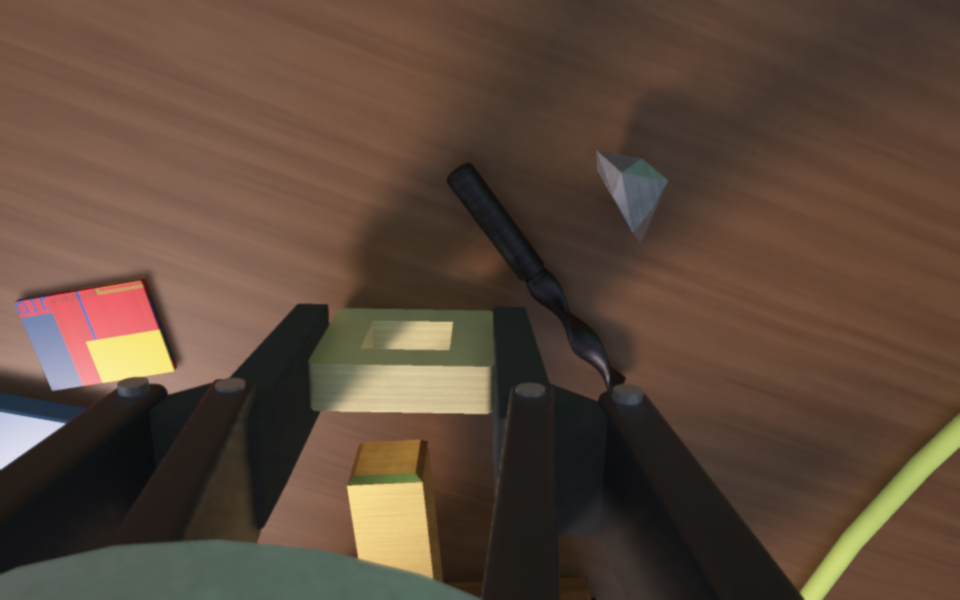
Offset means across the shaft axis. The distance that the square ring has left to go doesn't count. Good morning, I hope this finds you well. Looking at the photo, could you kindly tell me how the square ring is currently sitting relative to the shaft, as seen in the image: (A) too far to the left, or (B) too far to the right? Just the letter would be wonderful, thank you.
B

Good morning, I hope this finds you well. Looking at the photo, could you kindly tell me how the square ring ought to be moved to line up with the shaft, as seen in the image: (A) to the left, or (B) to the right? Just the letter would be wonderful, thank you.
A

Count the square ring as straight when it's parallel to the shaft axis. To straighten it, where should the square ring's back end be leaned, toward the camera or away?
It should be leaned toward the camera.

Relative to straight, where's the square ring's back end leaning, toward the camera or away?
It's leaning away from the camera.

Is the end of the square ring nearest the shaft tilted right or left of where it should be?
left

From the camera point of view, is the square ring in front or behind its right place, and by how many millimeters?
Behind, 8.7 mm
